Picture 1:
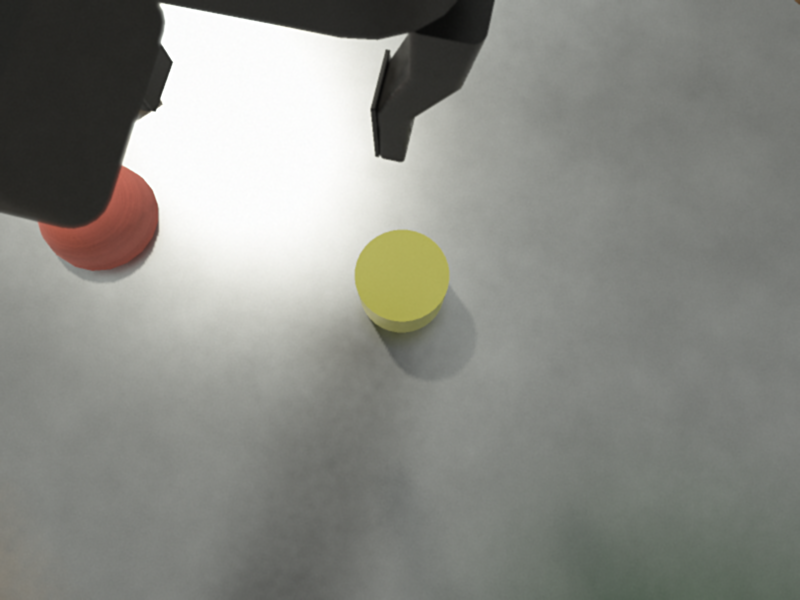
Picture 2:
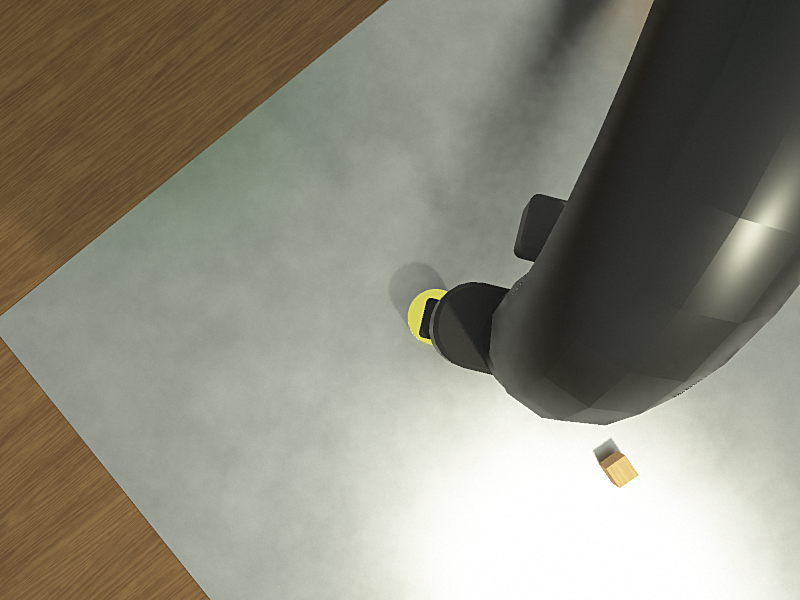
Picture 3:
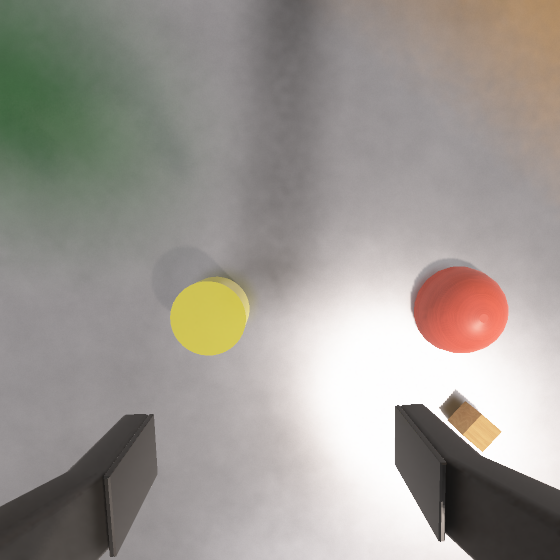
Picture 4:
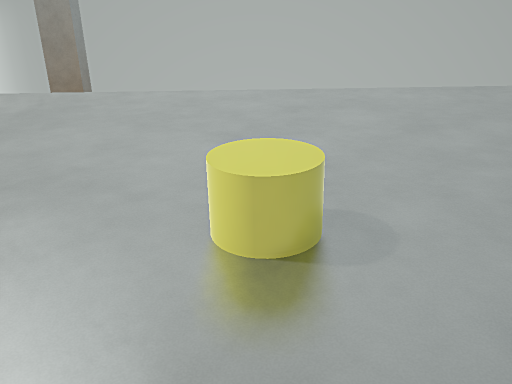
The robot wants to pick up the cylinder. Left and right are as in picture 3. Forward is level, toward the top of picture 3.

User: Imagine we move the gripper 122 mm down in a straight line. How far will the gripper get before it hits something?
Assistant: All the way
